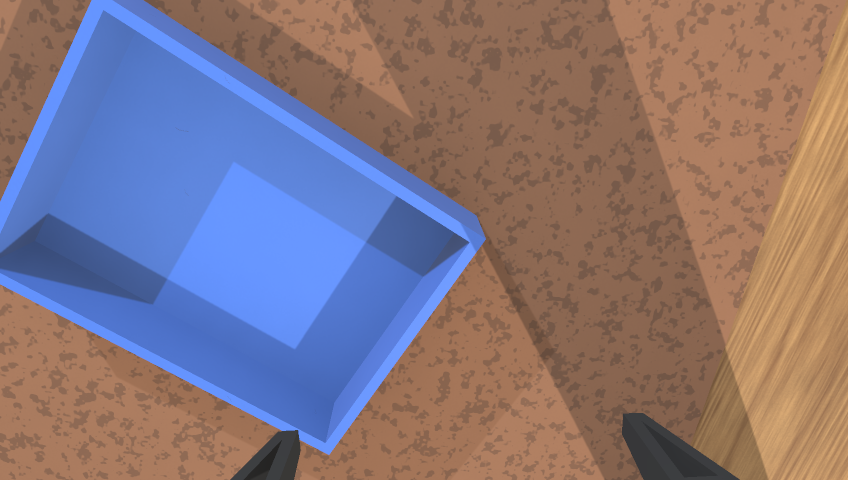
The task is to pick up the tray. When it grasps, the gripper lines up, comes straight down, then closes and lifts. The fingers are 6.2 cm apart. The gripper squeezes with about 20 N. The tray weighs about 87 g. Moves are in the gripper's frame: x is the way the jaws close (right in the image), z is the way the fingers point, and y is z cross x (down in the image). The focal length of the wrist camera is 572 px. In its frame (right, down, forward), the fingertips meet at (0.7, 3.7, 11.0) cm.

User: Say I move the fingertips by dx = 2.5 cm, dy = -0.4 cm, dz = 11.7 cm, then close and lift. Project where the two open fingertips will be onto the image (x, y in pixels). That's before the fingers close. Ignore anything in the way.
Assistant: (420, 231) and (581, 223)

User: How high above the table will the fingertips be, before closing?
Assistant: 0.7 cm

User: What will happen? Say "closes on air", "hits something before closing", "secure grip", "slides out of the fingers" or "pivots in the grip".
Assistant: secure grip
